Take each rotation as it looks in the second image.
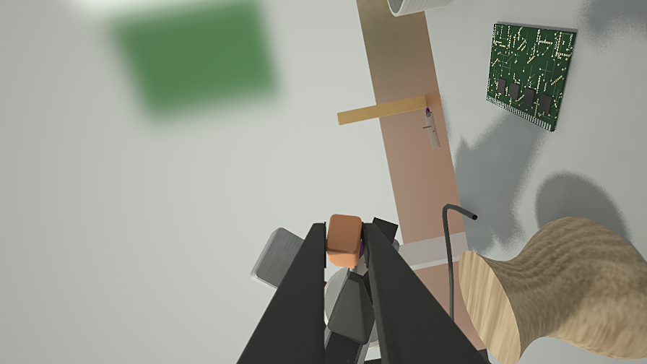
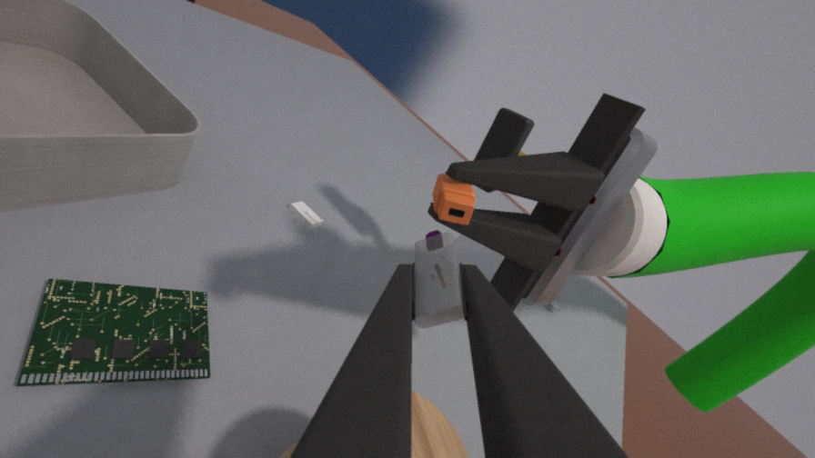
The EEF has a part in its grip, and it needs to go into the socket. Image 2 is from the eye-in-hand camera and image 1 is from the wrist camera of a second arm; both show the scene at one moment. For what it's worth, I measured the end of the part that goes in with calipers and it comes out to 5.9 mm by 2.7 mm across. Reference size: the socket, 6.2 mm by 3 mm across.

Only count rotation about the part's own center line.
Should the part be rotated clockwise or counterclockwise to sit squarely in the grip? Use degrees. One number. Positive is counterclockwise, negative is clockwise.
-20
